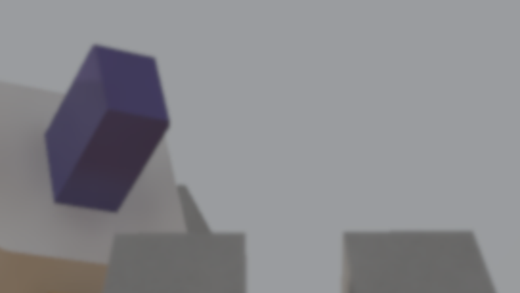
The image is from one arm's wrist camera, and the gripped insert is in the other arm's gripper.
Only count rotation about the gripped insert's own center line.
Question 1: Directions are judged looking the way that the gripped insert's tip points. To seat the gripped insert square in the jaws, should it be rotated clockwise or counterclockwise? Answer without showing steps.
clockwise

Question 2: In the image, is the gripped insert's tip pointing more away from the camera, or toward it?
toward
